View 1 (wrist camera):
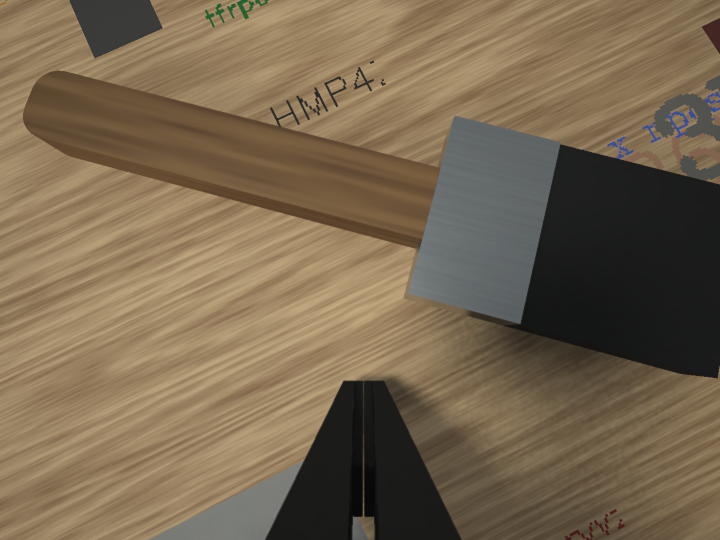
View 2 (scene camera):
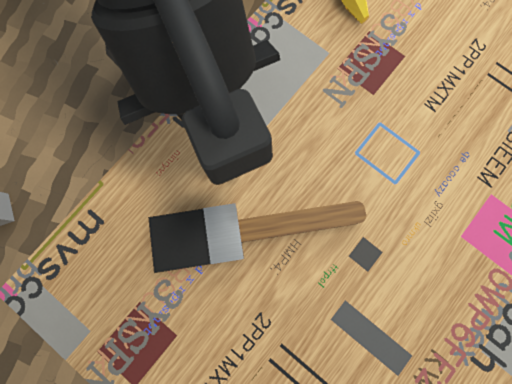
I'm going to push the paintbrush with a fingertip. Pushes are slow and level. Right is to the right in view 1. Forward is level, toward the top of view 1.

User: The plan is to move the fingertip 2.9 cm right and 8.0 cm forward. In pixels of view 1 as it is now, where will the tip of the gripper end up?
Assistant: (475, 86)

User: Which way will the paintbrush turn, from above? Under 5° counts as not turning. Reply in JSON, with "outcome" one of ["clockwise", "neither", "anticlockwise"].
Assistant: {"outcome": "anticlockwise"}
